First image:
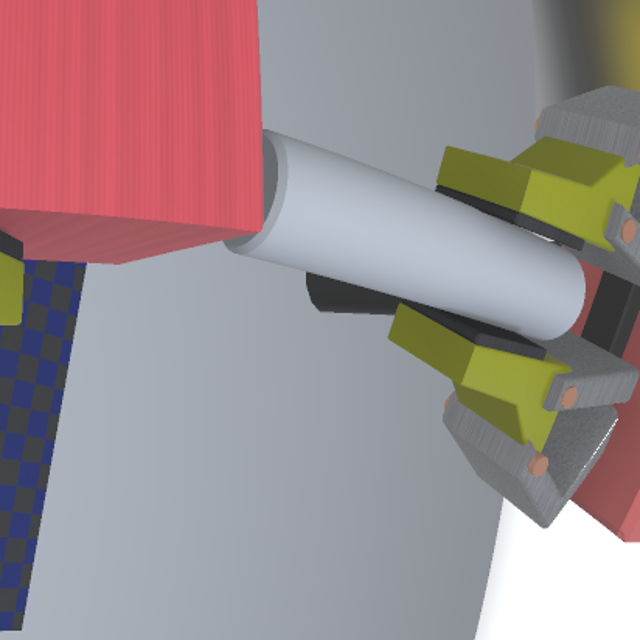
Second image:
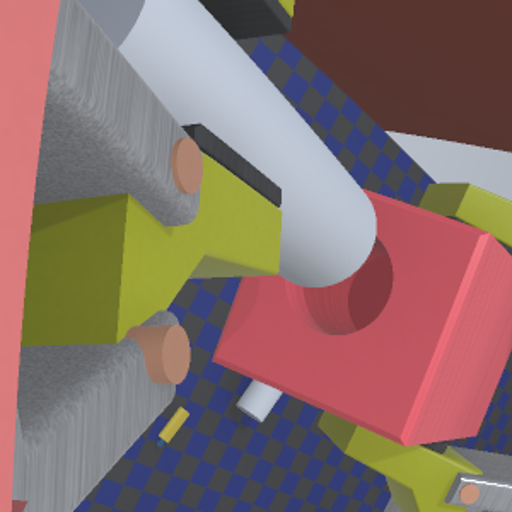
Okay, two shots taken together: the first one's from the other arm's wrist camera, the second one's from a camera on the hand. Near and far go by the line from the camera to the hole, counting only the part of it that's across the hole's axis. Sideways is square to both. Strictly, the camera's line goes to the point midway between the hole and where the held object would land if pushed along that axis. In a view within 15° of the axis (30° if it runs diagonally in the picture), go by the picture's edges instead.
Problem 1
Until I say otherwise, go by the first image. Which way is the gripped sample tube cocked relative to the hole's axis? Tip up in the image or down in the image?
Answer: Up
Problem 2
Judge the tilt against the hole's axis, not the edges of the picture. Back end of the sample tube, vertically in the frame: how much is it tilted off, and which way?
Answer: 7°, down
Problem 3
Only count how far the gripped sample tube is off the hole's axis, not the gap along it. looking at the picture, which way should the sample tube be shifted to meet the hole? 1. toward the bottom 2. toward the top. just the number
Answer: 2
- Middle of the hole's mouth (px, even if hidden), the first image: (179, 136)
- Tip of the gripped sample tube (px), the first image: (244, 189)
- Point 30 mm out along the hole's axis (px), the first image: (344, 166)
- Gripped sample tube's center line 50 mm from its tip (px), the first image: (470, 263)
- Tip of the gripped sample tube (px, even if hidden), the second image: (320, 232)
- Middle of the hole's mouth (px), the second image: (338, 278)
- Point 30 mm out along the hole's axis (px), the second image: (266, 251)
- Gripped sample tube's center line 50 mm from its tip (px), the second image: (180, 108)
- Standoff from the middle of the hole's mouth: 12 mm
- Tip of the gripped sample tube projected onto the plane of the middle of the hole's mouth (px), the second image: (344, 244)
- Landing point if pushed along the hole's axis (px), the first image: (176, 180)
